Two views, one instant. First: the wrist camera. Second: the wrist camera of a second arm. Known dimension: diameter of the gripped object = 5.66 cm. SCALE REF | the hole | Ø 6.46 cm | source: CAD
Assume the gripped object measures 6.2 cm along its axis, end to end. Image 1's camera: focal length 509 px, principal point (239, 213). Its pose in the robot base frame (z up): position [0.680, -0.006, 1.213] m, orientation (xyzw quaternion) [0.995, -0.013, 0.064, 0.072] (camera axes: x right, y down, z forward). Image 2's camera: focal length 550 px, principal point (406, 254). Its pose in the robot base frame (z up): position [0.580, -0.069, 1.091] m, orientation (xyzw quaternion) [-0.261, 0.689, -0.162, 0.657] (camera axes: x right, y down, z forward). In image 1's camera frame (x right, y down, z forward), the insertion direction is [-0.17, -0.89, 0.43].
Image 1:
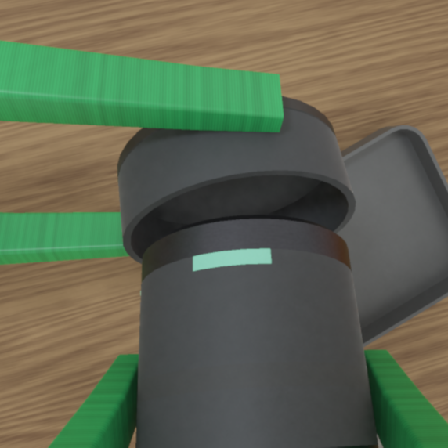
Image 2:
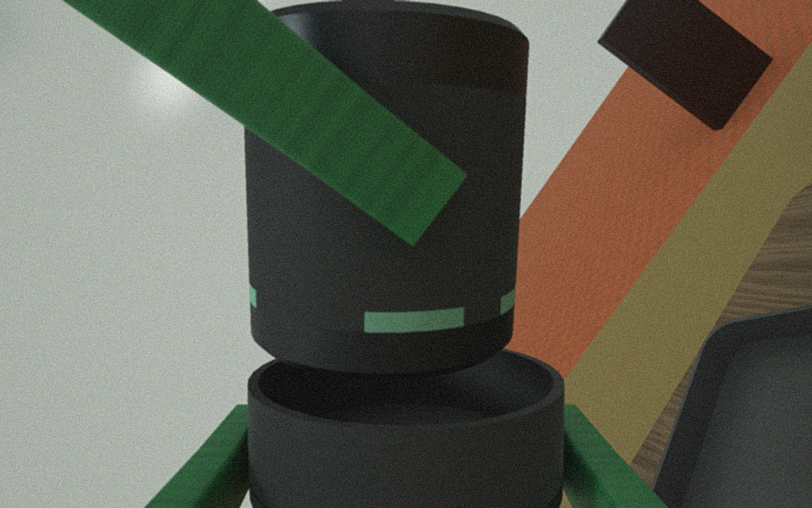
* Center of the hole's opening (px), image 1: (241, 231)
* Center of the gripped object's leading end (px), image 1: (244, 254)
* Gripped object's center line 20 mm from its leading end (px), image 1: (249, 326)
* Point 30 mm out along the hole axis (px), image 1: (260, 331)
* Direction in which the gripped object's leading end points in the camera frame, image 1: [-0.05, -0.90, 0.43]
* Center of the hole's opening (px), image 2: (406, 371)
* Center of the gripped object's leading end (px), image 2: (383, 331)
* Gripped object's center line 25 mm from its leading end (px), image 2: (384, 219)
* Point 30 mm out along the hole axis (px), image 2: (406, 238)
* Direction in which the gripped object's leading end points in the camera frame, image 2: [-0.02, 0.98, 0.18]
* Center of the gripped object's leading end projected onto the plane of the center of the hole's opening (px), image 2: (383, 373)
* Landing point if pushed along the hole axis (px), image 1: (239, 224)
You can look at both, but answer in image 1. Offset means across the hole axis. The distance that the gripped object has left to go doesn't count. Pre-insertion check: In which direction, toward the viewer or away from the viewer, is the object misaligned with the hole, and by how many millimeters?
Toward the viewer, 5.2 mm
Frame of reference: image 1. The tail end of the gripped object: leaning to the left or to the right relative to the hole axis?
Left
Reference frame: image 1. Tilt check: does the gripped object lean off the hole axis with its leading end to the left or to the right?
Right
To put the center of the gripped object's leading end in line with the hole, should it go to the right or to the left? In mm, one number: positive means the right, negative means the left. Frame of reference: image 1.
0.2
